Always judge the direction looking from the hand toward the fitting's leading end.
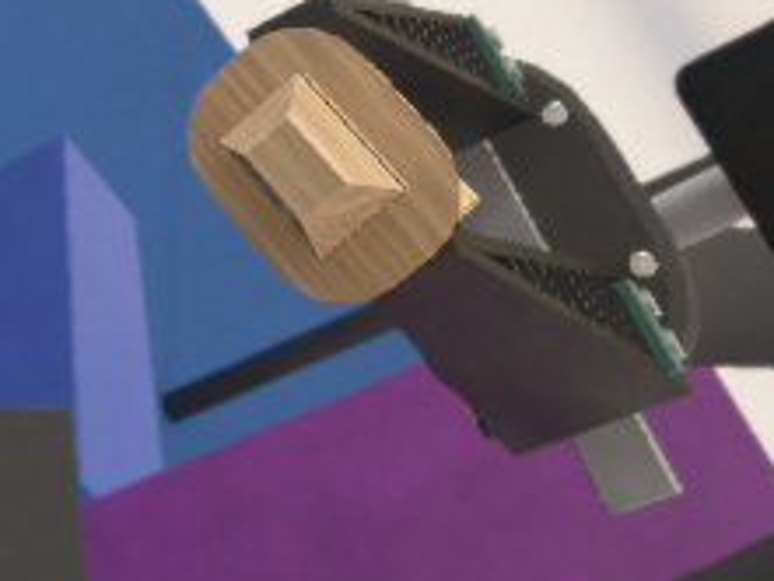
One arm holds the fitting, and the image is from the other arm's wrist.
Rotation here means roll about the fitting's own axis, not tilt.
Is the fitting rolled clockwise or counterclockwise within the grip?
clockwise
